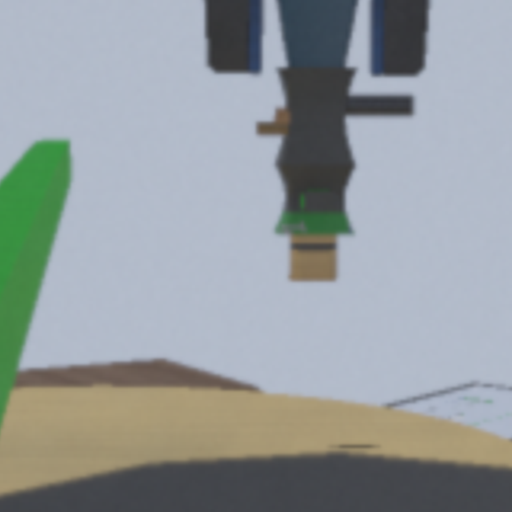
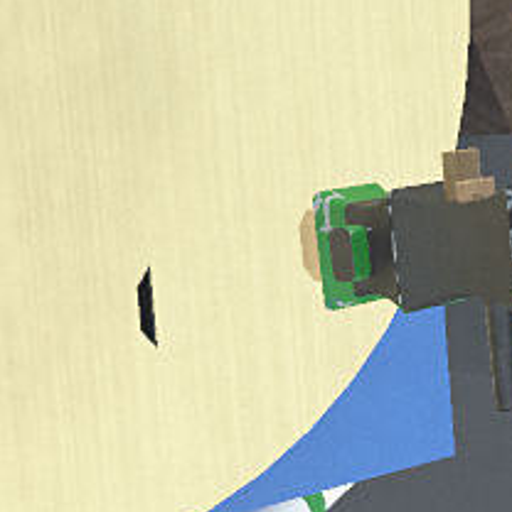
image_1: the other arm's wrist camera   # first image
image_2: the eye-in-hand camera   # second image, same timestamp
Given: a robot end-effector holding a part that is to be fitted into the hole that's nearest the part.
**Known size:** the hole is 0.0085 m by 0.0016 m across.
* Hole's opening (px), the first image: [356, 446]
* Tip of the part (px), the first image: [313, 281]
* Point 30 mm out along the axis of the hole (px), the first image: [359, 253]
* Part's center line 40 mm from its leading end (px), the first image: [316, 22]
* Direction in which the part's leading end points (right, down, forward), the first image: [-0.01, 1.00, 0.07]
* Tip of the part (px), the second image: [305, 246]
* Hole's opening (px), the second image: [146, 307]
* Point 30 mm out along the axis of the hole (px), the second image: [317, 315]
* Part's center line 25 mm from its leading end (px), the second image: [479, 245]
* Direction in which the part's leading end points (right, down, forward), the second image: [-0.74, 0.00, 0.67]
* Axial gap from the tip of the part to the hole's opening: 25.4 mm
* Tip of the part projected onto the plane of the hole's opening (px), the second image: [162, 246]
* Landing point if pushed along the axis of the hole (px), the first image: [311, 442]
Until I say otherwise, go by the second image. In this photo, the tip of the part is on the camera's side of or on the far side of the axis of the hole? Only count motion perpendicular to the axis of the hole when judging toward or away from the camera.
Far side
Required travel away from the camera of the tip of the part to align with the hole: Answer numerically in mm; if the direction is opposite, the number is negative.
-2.0
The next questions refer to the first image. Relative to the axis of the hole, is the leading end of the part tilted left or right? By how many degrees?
0 degrees
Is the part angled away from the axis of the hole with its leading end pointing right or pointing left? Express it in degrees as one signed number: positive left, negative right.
0
